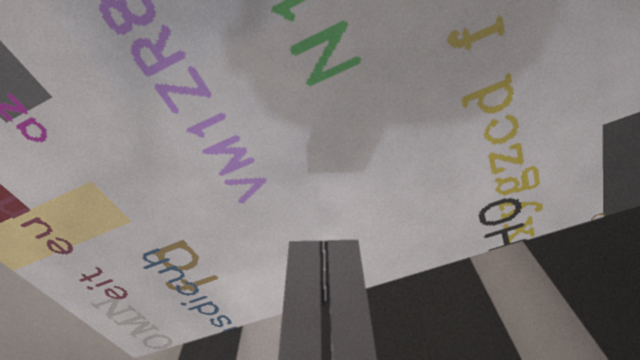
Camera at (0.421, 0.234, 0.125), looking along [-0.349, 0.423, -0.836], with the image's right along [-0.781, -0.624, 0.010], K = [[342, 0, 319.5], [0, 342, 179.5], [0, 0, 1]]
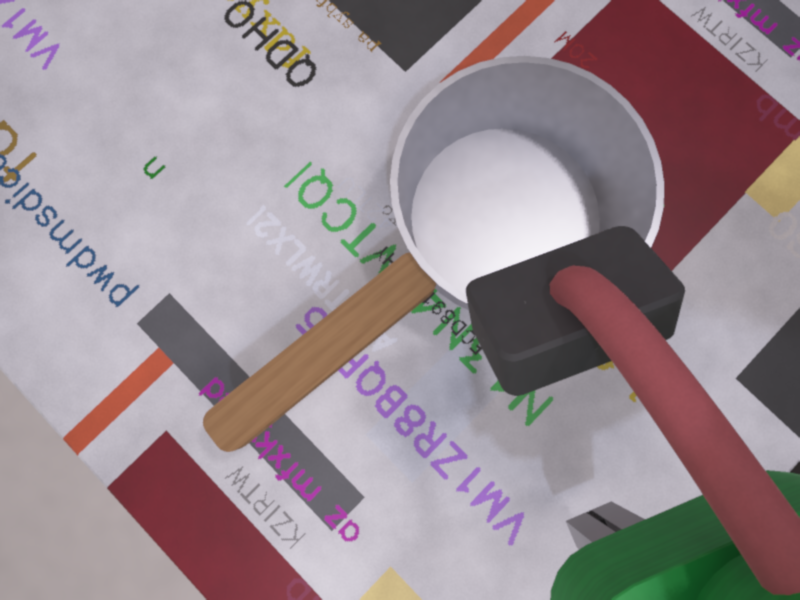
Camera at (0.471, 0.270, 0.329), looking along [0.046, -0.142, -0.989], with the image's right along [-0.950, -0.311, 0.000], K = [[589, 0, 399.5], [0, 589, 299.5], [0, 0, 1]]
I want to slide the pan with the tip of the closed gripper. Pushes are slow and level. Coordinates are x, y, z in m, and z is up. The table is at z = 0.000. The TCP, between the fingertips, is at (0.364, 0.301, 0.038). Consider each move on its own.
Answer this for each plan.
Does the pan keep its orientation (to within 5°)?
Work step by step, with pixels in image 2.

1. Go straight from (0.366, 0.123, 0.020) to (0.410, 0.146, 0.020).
Center of mass: (500, 216)
Path: (666, 190) to (577, 204)
Looking along the push, its line passes 0.001 m right of the center of mass.
That leaves almost no lever to turn it.
Answer: Yes.

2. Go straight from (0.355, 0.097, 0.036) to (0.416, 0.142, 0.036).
Center of mass: (500, 216)
Path: (712, 141) to (577, 185)
The line of the push goes through the center of mass.
That leaves almost no lever to turn it.
Answer: Yes.
